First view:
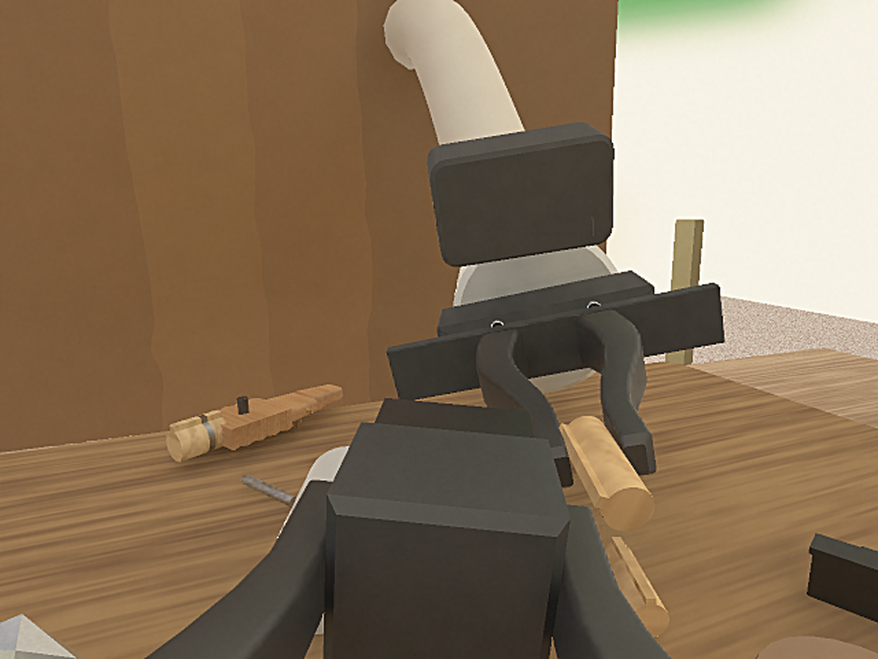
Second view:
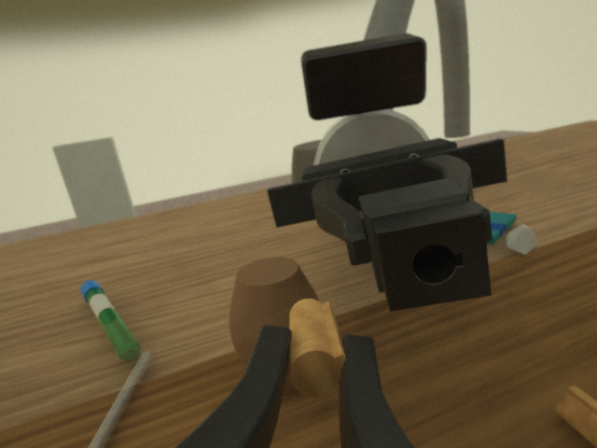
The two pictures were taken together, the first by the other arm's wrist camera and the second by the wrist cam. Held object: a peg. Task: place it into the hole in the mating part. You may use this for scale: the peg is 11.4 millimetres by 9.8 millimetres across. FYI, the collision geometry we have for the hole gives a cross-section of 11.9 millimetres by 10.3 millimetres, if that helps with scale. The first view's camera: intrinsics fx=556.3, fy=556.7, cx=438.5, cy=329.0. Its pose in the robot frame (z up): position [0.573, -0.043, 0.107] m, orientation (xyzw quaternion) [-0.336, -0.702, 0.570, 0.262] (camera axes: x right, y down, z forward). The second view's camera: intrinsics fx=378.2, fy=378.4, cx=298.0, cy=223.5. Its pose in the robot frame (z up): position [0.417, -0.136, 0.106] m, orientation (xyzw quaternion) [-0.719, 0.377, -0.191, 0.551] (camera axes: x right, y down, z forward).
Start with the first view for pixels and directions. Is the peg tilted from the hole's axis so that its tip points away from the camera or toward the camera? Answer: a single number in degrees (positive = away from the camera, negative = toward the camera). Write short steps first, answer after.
Tip at (628, 509)
20 mm back along its center line: (593, 450)
If it were straight, that would be at (604, 458)
The difference has a component of 10.3 px toward the camera
At about 4.12 px/mm, that's 10.3 / 4.12 = 2.5 mm
Its back end leans asin(2.5 / 20) = 7° that way, so its tip points away from the camera
Final answer: +7
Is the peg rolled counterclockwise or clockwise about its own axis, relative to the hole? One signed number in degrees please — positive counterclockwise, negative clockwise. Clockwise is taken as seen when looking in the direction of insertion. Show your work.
Across its tip, its midline runs from (618, 530) to (640, 488)
Matched to the hole, that would run from (624, 530) to (633, 487)
So it's rolled about 14° counterclockwise
Final answer: +14
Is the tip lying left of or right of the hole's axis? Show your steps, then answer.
Tip at (628, 509), hole at (451, 460)
Gap along the axis ≈ 1.7 mm
Pushed straight in, it lands at (631, 514)
Its miss has a component of 164.3 px right
Scale that way ≈ 5.52 px/mm
Offset = 164.3 / 5.52 = 29.8 mm
Final answer: right
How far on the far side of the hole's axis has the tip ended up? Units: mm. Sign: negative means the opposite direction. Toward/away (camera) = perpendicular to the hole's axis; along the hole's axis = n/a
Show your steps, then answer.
The first view: tip at (628, 509), hole at (451, 460)
The second view: tip at (308, 316), hole at (434, 264)
Let g be the gap along the axis, d the offset away from the first view's camera, and s the offset to the right in the first view
s ≈ 29.8 mm
In the first view it looks -5.8 mm out along the axis: 0.47 g - 0.84 d + 0.27 s = -5.8
In the second view it looks -4.3 mm out along the axis: 0.45 g + 0.69 d - 0.57 s = -4.3
Solving: g = 1.6 mm, d = 17.4 mm
Final answer: +17.4
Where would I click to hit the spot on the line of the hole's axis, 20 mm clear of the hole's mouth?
(455, 415)
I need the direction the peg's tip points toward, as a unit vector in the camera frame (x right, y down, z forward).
[0.07, 0.35, -0.94]
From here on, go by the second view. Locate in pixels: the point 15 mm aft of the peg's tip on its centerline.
(311, 344)
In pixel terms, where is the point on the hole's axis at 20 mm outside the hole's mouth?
(460, 305)
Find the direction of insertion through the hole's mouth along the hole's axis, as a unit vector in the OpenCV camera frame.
[0.09, -0.29, 0.95]
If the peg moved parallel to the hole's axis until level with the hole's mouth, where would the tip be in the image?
(308, 313)
